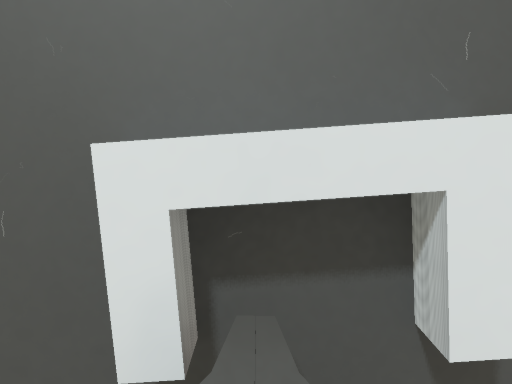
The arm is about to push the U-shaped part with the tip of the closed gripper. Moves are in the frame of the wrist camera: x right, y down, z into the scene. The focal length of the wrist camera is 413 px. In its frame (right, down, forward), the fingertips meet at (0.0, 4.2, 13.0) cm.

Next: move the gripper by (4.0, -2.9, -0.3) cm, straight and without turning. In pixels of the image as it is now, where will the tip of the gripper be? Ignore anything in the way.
(386, 233)

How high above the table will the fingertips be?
2.1 cm

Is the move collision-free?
Yes
